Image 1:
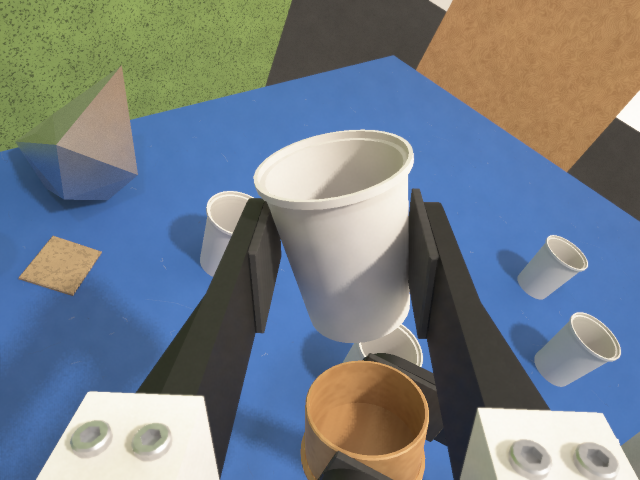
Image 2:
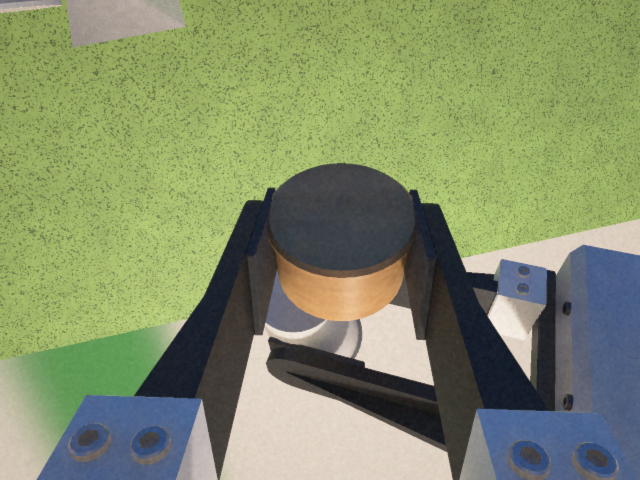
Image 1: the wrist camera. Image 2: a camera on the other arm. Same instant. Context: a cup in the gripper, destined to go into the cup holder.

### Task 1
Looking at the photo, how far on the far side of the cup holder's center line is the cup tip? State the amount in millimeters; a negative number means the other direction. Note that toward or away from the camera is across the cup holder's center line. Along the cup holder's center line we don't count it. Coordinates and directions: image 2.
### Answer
9
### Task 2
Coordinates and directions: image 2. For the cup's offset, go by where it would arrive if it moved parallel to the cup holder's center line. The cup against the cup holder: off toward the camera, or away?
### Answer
away
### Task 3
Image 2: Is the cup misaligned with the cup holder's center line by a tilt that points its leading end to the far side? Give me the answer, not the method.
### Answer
no
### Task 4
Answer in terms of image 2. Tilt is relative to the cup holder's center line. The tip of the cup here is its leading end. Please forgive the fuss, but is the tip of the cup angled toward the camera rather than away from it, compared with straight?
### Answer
Yes
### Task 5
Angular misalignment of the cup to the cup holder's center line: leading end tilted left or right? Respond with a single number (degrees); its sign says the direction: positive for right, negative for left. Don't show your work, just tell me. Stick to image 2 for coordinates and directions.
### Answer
-7
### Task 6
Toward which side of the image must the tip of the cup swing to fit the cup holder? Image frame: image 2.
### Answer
Right
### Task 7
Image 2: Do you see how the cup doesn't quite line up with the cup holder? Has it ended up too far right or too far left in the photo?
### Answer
It's ended up too far left.
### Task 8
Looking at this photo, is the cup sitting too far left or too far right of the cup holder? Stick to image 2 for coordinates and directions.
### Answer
It's sitting too far left.
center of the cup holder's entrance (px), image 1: [366, 404]
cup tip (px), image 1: [358, 306]
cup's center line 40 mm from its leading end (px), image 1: [337, 191]
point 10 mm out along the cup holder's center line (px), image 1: [368, 380]
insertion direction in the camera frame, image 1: [-0.02, 0.86, 0.51]
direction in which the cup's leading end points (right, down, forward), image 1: [0.18, 0.82, 0.54]
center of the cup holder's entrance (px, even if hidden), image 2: [340, 267]
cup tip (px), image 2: [296, 289]
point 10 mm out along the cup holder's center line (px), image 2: [340, 286]
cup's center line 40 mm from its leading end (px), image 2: [313, 328]
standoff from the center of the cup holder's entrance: 24 mm
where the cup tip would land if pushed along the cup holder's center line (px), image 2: [291, 246]
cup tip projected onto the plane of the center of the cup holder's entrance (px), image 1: [354, 363]
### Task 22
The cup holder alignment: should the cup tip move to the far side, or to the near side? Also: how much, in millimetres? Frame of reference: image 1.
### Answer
near side, 16 mm
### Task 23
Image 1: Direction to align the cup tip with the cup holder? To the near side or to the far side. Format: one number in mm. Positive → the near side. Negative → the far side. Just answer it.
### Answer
16
